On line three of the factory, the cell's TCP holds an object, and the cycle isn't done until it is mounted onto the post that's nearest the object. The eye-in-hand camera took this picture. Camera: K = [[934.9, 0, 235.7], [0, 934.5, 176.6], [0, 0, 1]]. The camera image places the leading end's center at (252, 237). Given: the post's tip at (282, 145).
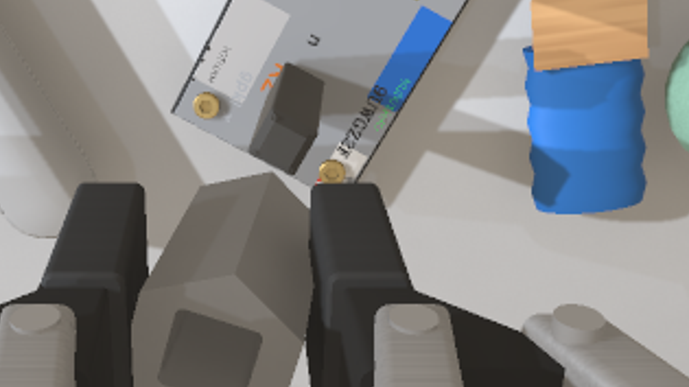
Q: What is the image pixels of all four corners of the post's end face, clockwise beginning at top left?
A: (272, 115), (312, 136), (291, 173), (252, 153)
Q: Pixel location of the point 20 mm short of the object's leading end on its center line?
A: (231, 297)
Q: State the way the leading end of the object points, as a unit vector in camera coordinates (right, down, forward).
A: [0.15, -0.31, 0.94]
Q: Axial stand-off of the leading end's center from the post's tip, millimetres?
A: 31.4 mm
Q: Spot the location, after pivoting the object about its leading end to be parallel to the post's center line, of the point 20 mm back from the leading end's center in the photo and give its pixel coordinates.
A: (235, 300)
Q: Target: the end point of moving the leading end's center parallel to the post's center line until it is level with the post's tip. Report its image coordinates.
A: (270, 166)
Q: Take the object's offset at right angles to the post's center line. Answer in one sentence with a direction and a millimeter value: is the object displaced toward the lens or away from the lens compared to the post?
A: It is displaced 4.4 mm away from the lens.
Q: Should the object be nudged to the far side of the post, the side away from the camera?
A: No
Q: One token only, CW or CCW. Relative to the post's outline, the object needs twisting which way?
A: CW
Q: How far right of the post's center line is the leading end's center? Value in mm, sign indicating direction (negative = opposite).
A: -1.0
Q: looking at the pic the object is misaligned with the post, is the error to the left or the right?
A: to the left
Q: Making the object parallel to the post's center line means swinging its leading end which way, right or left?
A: Left
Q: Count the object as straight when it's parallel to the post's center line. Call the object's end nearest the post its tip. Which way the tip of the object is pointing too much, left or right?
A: It points too much to the right.
